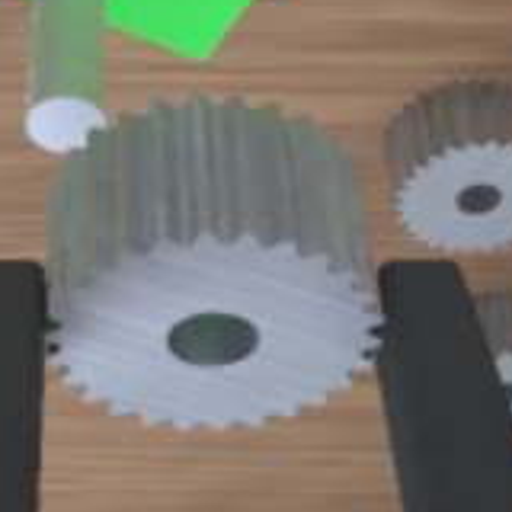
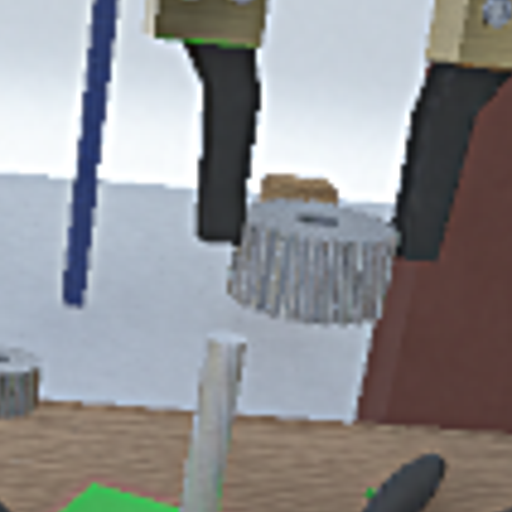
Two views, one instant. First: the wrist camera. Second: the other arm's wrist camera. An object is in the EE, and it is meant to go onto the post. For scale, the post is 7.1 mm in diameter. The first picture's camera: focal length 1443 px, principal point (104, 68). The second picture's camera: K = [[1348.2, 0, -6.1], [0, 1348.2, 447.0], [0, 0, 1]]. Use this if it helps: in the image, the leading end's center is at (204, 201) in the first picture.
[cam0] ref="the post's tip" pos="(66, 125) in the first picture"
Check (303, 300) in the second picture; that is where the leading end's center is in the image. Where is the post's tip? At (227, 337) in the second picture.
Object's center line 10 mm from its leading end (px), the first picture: (210, 297)
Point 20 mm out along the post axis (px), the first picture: (61, 306)
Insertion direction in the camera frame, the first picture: [0.00, -0.68, 0.73]
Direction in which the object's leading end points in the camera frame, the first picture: [0.00, -0.70, 0.71]
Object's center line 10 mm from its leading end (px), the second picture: (314, 243)
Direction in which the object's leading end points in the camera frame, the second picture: [-0.08, 0.90, 0.42]
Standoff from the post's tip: 8.1 mm
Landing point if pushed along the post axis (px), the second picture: (295, 344)
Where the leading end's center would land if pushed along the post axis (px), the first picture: (199, 132)

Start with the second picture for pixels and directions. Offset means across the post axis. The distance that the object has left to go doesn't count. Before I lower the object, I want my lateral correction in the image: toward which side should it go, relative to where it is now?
The left.

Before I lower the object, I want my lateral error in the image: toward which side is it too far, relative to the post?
The right.

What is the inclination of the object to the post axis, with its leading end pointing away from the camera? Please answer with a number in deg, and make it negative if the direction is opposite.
1

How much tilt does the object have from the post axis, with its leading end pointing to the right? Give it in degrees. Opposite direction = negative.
0

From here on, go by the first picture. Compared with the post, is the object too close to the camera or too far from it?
Too far

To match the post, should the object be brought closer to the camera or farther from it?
Closer
